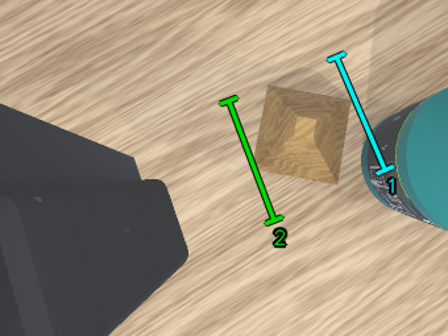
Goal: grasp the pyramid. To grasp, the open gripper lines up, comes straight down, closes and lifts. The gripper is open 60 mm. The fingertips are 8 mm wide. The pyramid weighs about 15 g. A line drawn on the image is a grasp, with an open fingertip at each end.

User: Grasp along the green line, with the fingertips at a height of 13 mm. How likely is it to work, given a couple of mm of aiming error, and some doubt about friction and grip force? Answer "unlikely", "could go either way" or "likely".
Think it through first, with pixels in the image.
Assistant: Open fingertips: (228, 100) and (274, 220)
Way in: clear.
Between the pads: nothing. They close 4 mm to the side of it.
Answer: unlikely
